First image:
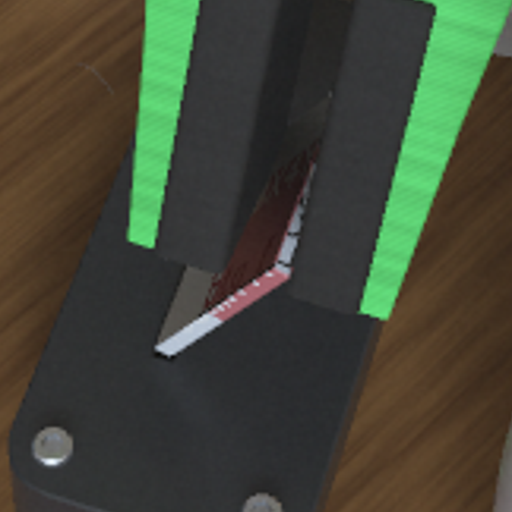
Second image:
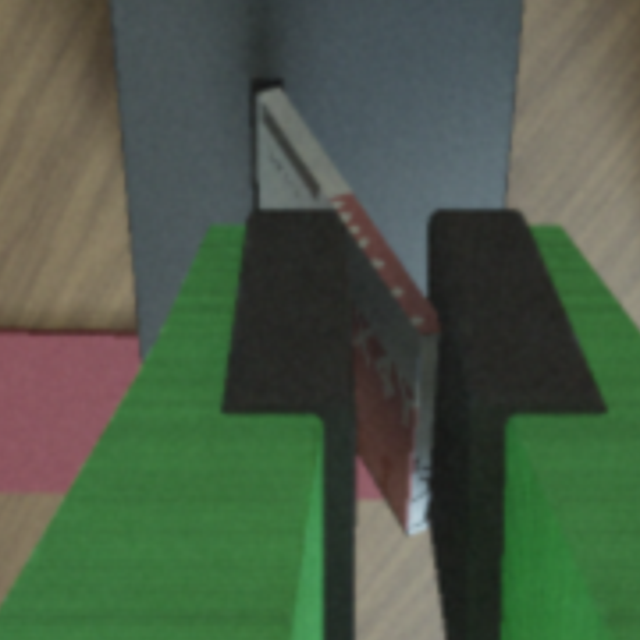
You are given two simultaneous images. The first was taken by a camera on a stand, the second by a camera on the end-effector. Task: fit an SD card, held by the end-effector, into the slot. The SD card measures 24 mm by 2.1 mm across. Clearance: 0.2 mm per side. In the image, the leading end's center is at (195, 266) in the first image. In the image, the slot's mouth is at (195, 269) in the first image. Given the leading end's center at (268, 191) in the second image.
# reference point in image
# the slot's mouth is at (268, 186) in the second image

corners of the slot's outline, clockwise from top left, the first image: (217, 184), (236, 190), (172, 359), (152, 353)
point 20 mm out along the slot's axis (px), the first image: (200, 185)
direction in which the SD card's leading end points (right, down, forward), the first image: [-0.41, 0.38, 0.83]
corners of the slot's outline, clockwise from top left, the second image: (252, 81), (280, 81), (283, 281), (258, 281)
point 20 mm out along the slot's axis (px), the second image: (263, 339)
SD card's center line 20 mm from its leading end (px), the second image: (360, 335)
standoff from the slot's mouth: 0.8 mm
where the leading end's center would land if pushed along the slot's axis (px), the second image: (268, 186)
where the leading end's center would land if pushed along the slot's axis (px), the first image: (195, 269)
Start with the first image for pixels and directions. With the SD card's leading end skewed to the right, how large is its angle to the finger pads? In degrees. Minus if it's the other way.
-24.0
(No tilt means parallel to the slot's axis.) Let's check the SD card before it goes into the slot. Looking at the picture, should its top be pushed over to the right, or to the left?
Left
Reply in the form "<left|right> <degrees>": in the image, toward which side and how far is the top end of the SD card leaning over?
right 22.6
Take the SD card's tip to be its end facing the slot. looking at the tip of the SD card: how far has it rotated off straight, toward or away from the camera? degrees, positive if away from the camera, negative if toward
+8.3°
